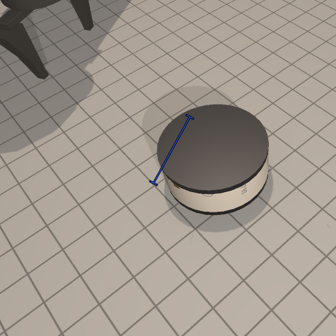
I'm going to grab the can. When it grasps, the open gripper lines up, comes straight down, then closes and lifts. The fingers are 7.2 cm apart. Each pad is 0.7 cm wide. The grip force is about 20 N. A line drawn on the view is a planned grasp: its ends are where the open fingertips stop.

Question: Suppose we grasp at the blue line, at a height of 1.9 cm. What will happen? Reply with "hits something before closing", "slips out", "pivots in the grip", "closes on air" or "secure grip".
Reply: slips out
